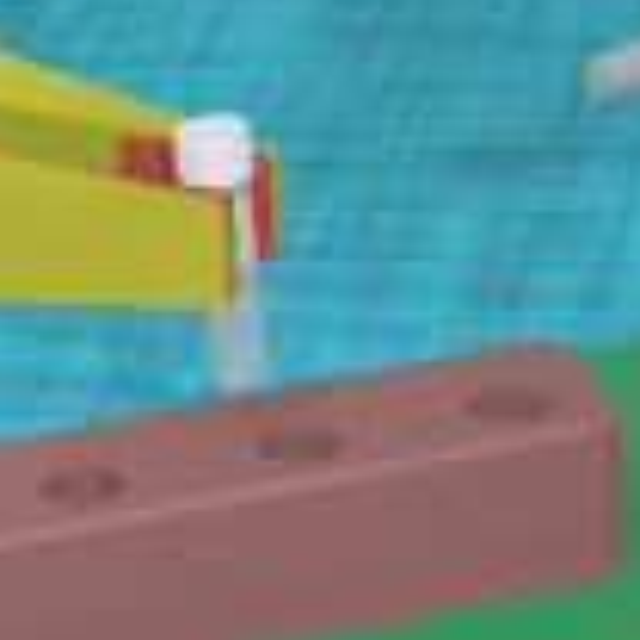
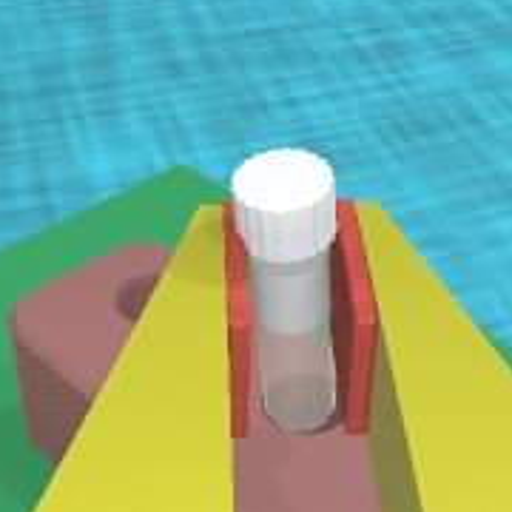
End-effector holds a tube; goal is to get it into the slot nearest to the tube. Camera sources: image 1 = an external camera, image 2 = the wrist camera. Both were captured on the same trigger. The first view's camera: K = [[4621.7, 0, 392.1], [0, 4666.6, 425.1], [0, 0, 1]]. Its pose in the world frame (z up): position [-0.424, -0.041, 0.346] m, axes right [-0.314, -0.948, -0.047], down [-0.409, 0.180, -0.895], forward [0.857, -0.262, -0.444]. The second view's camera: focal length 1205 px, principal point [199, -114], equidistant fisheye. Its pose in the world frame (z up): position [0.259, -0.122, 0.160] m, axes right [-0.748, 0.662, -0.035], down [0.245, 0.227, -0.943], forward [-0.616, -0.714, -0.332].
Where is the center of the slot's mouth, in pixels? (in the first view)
[299, 443]
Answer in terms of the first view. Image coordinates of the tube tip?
[240, 377]
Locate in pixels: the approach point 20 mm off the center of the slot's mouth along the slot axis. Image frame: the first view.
[291, 320]
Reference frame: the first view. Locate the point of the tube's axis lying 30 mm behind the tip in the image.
[217, 184]
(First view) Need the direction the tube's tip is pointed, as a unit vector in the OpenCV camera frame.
[0.10, 0.93, 0.35]
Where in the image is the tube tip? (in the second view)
[300, 407]
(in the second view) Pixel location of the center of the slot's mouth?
[306, 402]
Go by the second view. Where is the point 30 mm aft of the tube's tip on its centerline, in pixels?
[287, 239]
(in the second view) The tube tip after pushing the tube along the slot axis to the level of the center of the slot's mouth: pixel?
[299, 452]
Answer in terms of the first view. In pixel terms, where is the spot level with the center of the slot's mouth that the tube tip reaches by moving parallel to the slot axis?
[244, 429]
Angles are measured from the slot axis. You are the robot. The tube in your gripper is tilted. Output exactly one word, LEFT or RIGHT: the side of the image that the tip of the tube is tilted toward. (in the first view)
RIGHT
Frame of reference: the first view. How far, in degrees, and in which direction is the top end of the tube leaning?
3° to the left
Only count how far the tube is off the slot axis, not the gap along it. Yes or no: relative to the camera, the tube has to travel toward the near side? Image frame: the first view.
Yes
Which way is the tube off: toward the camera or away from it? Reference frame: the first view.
Away from the camera, 5.8 mm.
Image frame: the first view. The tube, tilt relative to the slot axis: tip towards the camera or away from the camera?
Towards
